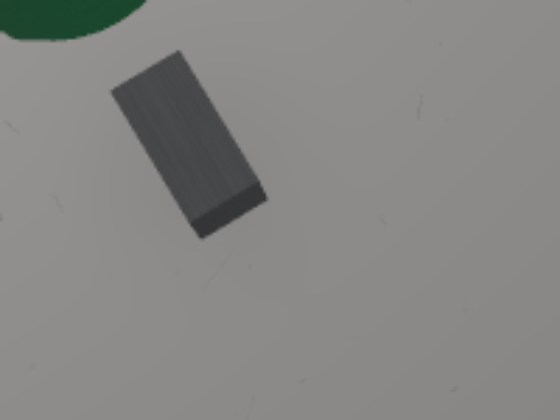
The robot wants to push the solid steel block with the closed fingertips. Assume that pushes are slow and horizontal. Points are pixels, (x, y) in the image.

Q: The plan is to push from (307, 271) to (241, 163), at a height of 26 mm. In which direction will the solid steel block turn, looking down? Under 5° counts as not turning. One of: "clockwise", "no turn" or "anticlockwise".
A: anticlockwise
